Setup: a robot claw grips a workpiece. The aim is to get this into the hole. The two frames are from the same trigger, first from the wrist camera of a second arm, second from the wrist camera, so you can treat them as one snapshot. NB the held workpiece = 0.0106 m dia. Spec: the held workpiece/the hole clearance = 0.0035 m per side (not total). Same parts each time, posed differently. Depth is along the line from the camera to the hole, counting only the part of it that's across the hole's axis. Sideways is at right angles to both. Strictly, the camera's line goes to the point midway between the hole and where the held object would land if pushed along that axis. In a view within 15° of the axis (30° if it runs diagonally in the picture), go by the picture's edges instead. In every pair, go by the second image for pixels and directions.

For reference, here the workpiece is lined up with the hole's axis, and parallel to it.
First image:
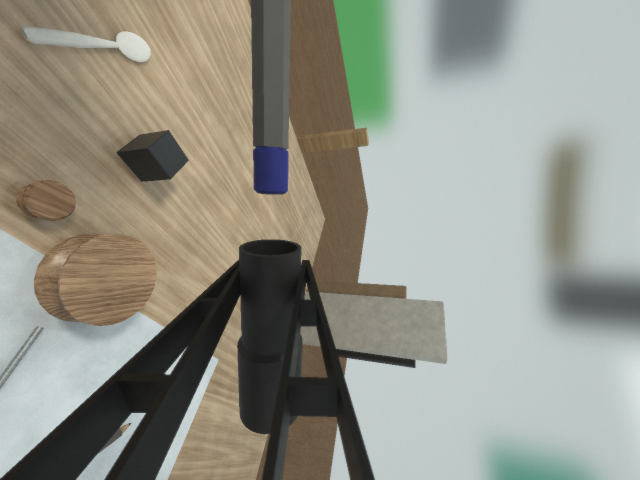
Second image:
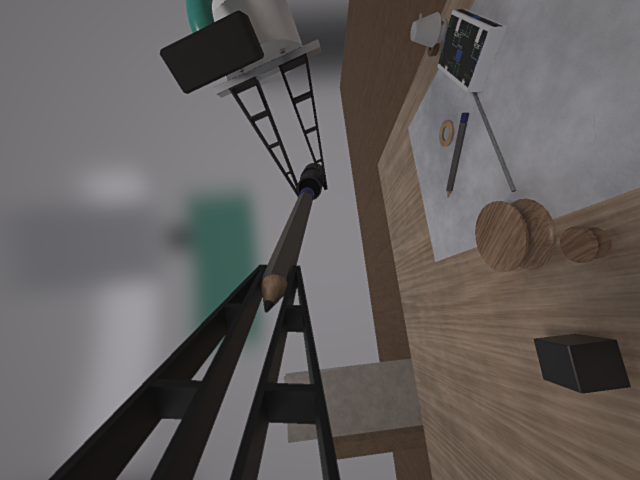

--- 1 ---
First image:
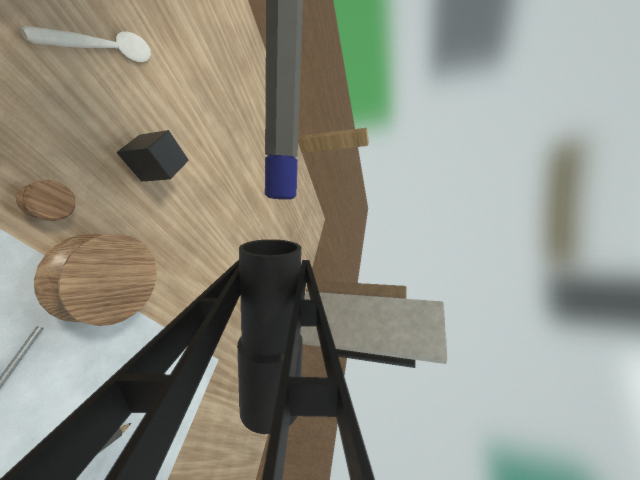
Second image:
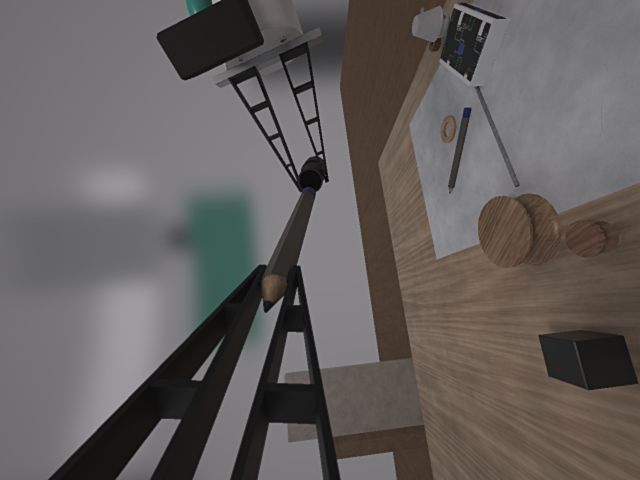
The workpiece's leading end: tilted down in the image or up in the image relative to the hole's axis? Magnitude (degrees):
0°
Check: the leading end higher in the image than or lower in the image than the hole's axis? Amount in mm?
6.3 mm lower
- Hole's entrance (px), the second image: (310, 180)
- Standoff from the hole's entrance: 15.7 mm

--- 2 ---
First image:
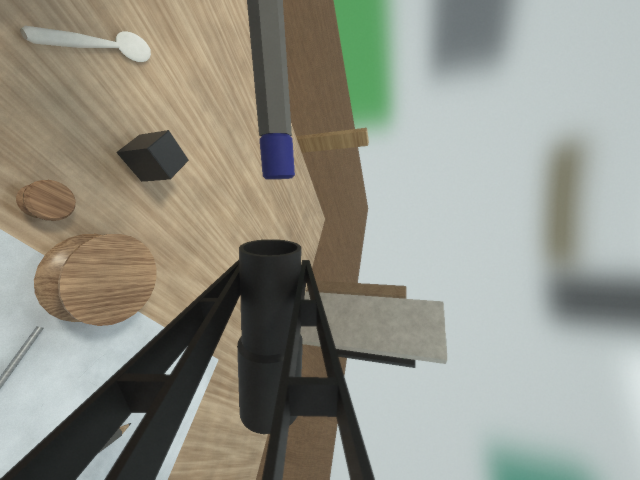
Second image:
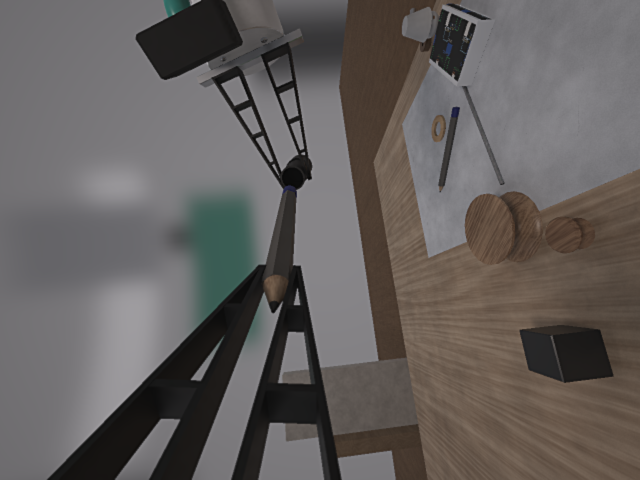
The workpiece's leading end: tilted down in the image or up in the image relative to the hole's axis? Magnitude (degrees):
1° up
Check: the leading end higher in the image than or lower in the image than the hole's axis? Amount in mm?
6.1 mm lower
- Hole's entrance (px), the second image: (292, 178)
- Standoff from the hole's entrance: 21.9 mm

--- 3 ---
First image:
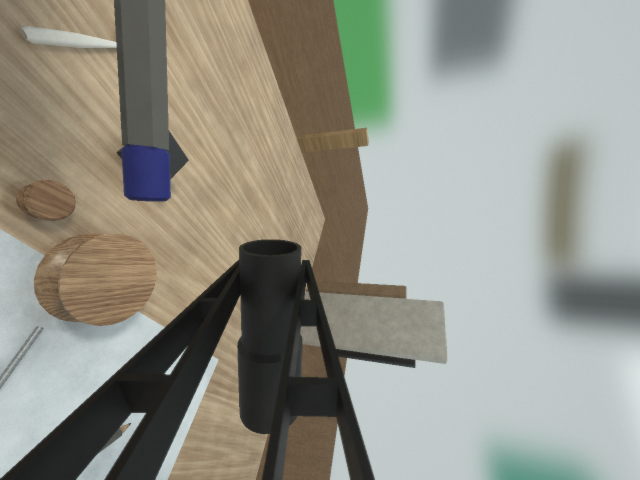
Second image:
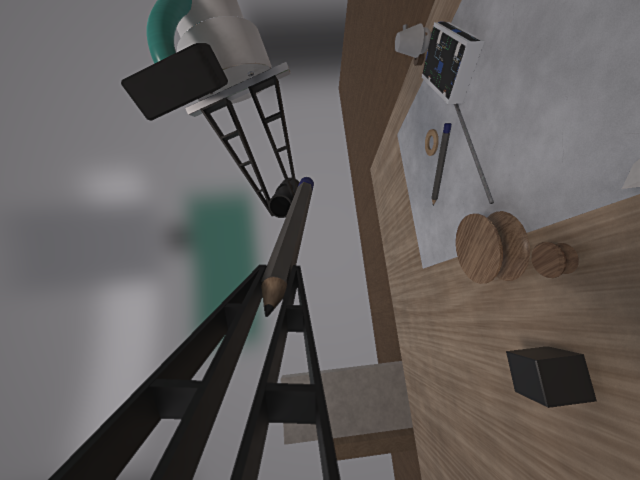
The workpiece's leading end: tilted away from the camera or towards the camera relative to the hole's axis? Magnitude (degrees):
4° towards
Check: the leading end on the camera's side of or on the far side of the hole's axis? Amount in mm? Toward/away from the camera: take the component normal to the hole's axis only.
31.7 mm to the camera's side
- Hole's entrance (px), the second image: (280, 206)
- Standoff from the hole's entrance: 15.3 mm
